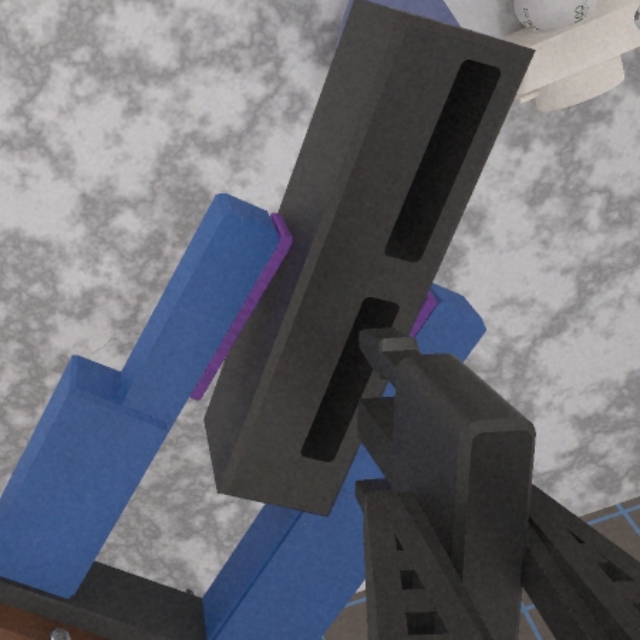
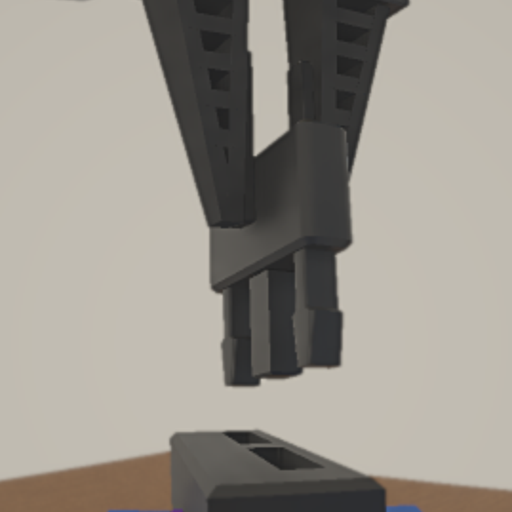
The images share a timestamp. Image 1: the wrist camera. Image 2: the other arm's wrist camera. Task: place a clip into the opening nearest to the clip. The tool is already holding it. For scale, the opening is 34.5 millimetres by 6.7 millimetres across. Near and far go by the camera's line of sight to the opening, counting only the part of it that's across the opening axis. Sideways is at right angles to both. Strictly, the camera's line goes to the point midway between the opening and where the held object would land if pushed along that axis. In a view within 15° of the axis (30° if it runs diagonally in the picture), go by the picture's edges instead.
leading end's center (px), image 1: (375, 414)
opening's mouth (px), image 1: (348, 382)
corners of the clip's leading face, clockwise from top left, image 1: (359, 329), (396, 327), (390, 495), (354, 498)
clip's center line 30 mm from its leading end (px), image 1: (460, 526)
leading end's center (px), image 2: (277, 377)
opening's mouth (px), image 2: (281, 456)
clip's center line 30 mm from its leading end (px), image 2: (272, 203)
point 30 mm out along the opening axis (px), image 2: (276, 272)
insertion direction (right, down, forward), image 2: [0.02, 1.00, -0.04]
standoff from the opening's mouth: 0.013 m
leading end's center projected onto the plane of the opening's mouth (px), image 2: (279, 455)
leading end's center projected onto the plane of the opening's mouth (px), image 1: (352, 373)

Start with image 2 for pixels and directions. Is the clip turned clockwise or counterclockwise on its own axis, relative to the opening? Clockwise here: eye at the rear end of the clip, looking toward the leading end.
counterclockwise

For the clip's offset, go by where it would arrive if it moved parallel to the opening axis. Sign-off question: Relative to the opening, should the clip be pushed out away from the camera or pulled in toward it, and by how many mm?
In toward the camera, 2 mm

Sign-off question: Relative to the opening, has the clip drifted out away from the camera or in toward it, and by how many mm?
Out away from the camera, 2 mm

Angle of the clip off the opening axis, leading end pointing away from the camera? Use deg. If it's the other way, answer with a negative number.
-7

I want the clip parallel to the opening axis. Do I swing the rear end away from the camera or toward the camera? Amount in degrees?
toward, 7 deg

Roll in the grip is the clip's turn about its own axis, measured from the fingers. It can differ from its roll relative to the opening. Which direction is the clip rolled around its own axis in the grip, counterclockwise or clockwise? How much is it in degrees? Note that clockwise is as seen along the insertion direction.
0 deg

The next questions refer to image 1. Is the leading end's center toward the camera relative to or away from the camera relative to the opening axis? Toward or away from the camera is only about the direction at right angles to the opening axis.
toward

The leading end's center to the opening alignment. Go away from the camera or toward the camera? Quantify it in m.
away, 0.001 m
